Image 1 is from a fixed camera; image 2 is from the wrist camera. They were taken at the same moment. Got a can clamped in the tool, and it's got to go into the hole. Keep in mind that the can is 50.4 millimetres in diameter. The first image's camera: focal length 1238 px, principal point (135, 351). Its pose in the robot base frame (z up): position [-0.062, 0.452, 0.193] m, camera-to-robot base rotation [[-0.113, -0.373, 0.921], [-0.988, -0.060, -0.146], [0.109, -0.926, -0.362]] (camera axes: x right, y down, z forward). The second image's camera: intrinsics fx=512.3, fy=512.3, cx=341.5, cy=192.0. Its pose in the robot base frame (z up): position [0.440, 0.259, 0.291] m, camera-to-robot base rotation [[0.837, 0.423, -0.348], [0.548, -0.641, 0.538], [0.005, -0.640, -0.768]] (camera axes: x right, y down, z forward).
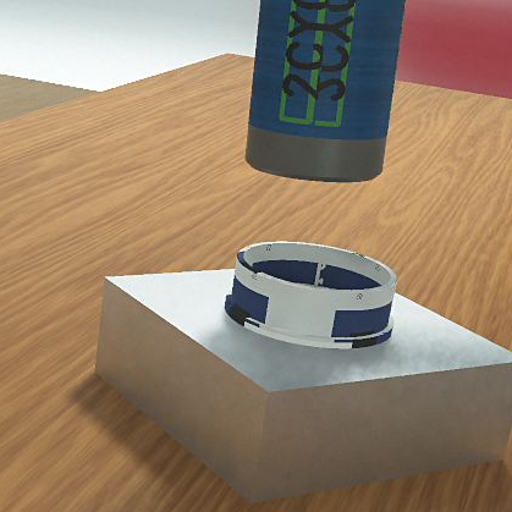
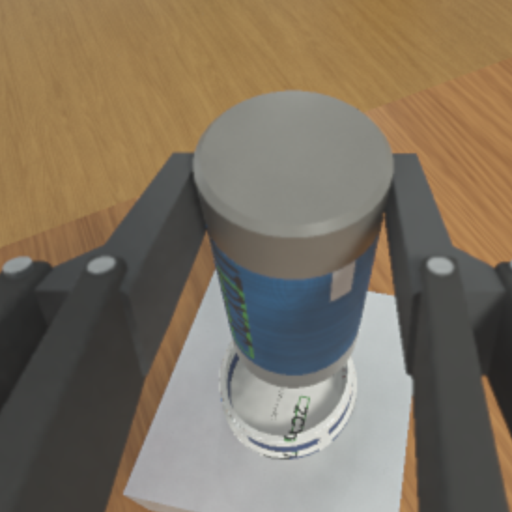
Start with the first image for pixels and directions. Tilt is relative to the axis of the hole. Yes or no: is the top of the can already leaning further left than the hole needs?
yes
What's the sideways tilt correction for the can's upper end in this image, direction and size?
Right, 3°
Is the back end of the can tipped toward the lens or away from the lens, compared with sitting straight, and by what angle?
Away from the lens, 2°
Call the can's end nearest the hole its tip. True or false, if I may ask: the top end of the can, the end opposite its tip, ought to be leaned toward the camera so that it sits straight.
True
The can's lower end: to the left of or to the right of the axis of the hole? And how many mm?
7.4 mm left
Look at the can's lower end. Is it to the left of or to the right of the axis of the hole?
Left
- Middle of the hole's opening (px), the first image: (316, 265)
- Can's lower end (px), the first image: (312, 169)
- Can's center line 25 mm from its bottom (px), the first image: (320, 101)
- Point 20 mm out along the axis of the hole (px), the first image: (325, 214)
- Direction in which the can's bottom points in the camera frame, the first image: [-0.07, 0.95, 0.32]
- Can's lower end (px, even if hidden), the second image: (295, 327)
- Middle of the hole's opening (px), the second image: (286, 370)
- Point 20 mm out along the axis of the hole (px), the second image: (283, 352)
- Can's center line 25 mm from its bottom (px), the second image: (295, 297)
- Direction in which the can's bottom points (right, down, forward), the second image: [-0.07, 0.64, 0.77]
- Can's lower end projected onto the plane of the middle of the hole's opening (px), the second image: (300, 361)
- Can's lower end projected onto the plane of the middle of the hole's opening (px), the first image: (297, 261)
